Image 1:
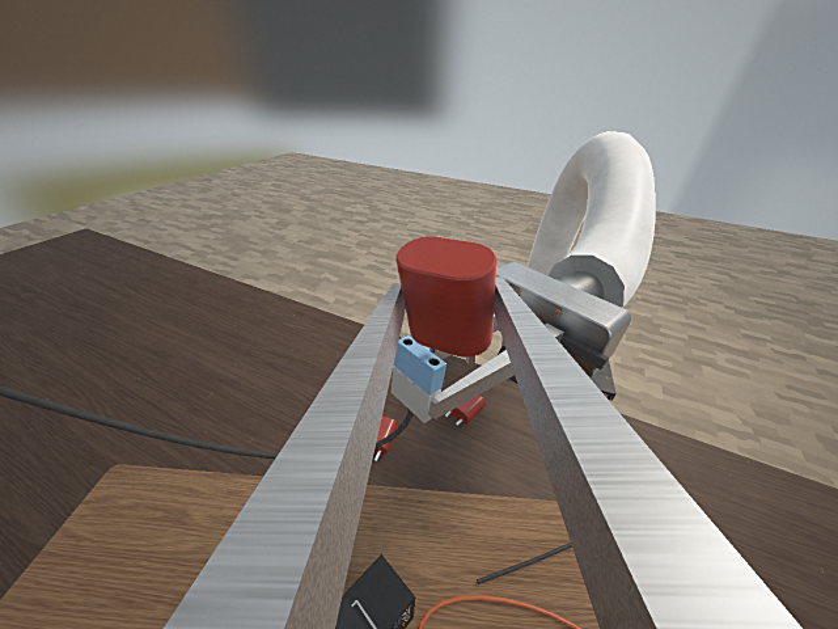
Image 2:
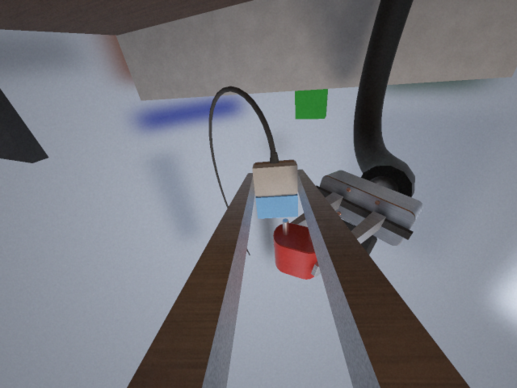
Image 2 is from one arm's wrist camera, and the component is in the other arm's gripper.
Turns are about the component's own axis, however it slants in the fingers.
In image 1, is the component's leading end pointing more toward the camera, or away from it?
away
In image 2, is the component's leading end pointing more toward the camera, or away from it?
toward
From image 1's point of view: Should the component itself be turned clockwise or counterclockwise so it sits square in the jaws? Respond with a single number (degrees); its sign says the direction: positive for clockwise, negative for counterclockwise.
-25
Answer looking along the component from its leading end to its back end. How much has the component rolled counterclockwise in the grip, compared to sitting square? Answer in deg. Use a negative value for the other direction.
25
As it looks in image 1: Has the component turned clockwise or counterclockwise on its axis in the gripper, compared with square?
clockwise
